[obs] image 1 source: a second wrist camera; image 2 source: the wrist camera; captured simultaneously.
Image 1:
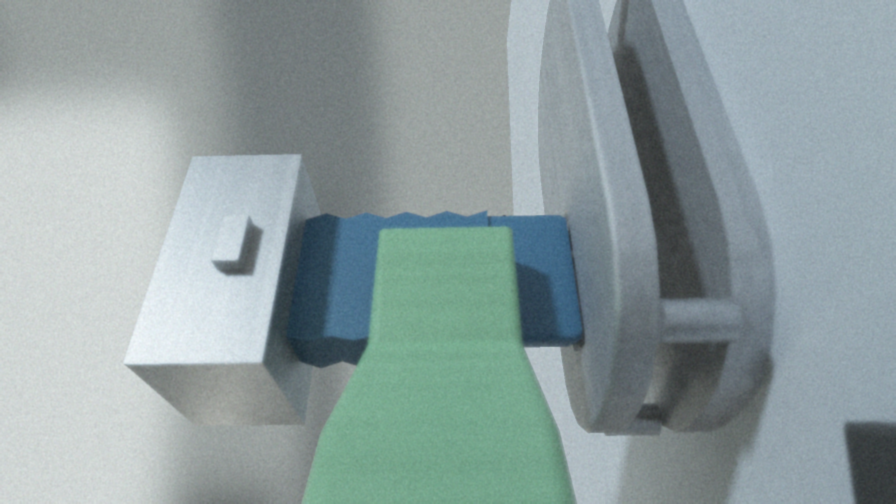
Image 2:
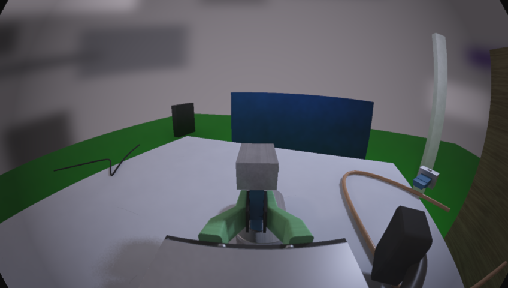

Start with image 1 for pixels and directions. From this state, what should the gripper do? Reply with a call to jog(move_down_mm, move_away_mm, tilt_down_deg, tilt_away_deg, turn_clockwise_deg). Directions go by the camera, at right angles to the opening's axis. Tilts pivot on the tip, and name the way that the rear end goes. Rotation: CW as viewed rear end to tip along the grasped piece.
jog(0.0, 0.0, 0, 0, 0)
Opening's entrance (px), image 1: [571, 284]
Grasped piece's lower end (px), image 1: [570, 284]
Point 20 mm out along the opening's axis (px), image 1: [447, 286]
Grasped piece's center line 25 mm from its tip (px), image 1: [416, 287]
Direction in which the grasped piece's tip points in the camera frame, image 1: [1.00, -0.02, -0.02]
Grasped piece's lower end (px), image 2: [256, 221]
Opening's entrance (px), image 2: [256, 221]
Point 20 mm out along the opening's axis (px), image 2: [256, 203]
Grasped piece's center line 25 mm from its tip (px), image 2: [256, 197]
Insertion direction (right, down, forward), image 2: [-0.01, 0.95, 0.30]
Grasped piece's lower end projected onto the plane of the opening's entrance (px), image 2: [256, 221]
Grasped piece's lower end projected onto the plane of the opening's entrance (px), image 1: [571, 284]
